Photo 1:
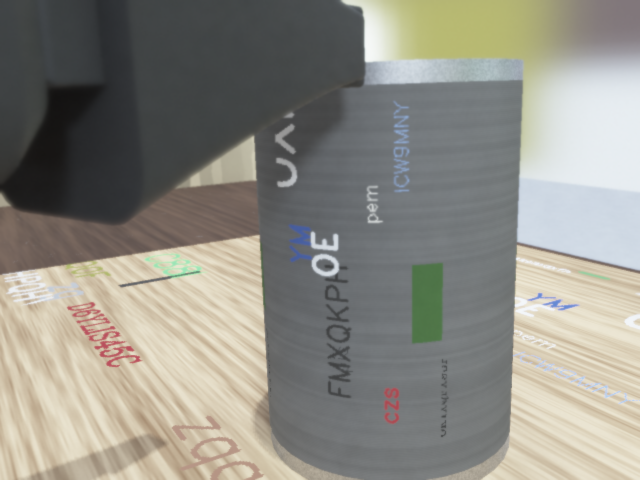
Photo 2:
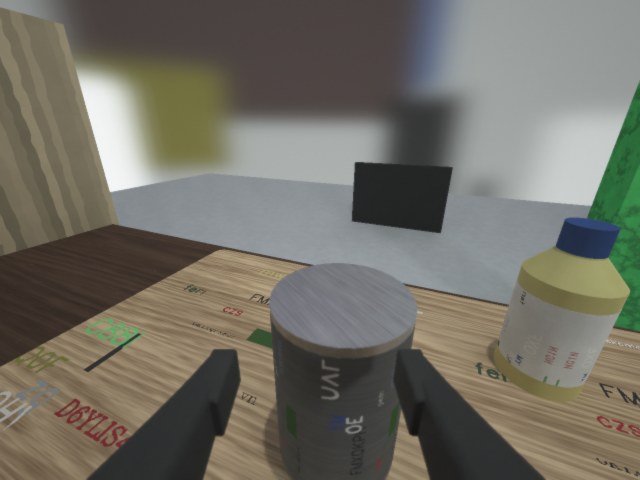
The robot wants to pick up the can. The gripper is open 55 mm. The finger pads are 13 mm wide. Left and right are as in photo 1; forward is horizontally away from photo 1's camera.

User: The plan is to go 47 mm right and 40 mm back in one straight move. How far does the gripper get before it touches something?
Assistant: All the way
